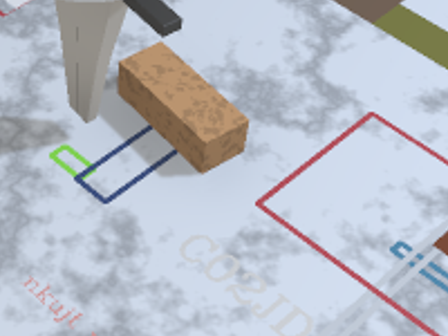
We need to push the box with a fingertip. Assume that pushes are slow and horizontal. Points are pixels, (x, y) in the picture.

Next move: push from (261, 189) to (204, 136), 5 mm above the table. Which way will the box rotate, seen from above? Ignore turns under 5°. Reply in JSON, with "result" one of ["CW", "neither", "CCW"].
{"result": "neither"}
